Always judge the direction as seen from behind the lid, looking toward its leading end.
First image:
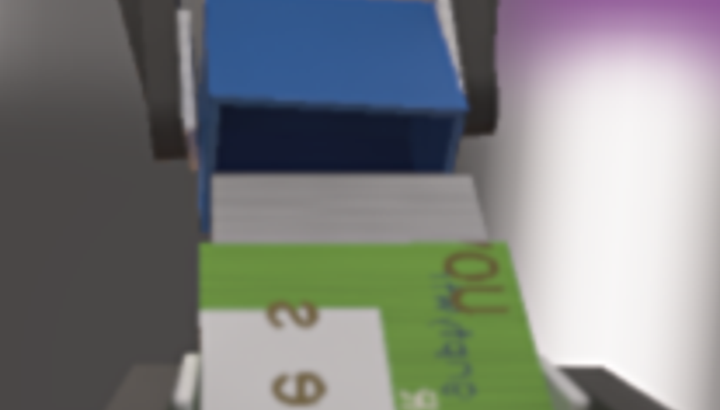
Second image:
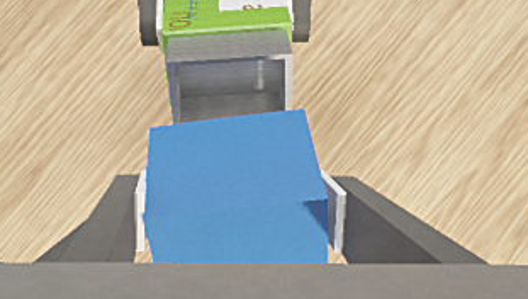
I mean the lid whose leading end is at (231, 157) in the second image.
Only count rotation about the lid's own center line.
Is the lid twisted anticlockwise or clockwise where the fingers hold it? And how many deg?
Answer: 8.6° anticlockwise

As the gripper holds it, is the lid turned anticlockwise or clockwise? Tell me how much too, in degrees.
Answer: 8.6° anticlockwise
